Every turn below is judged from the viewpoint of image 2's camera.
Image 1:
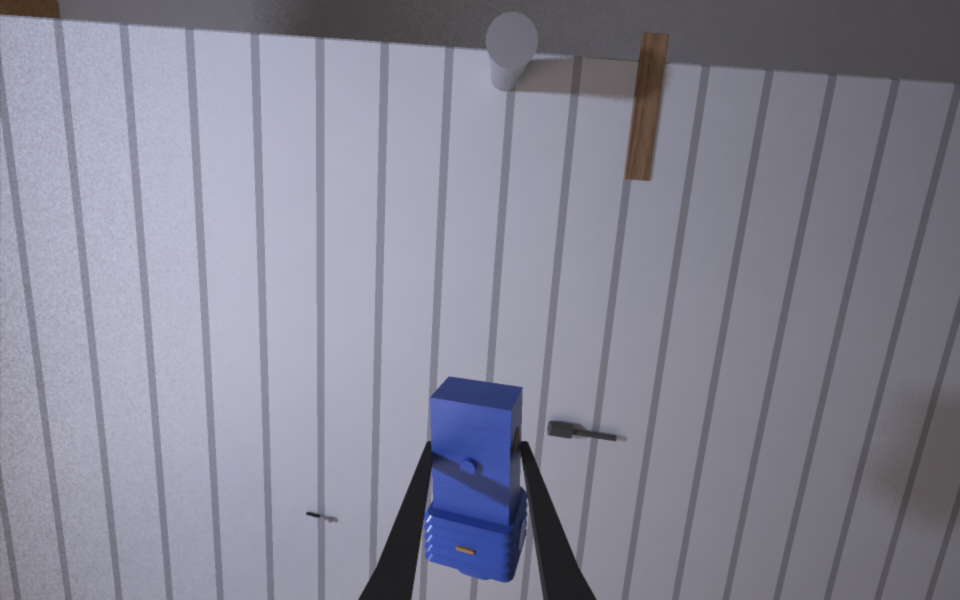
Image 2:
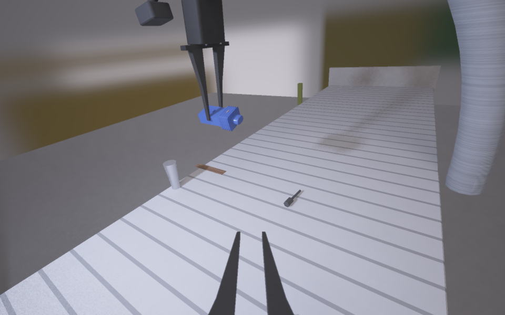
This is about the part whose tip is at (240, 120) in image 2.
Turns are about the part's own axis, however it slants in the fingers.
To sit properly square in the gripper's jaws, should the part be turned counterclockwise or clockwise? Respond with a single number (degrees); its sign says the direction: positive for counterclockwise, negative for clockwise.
-18
